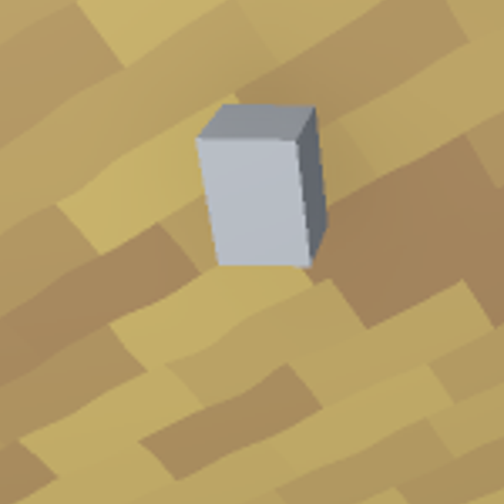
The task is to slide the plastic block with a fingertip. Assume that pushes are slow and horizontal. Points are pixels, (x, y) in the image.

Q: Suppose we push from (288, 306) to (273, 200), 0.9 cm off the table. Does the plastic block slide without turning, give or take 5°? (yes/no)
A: yes
